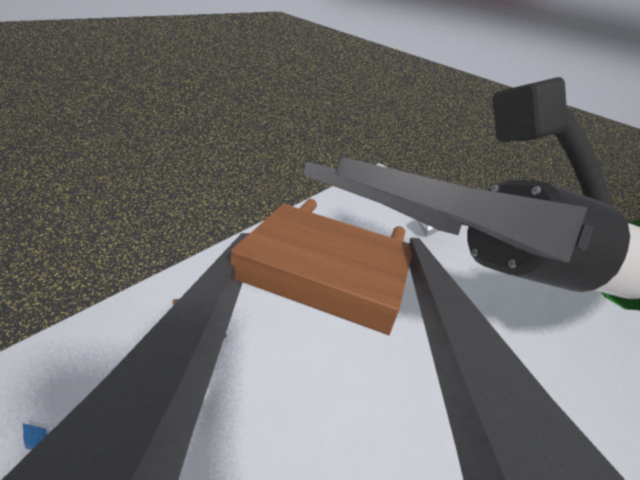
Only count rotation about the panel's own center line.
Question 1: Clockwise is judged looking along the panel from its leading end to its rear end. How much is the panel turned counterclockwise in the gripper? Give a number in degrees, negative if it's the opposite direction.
11

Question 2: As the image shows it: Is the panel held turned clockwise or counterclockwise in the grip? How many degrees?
Clockwise, 11°
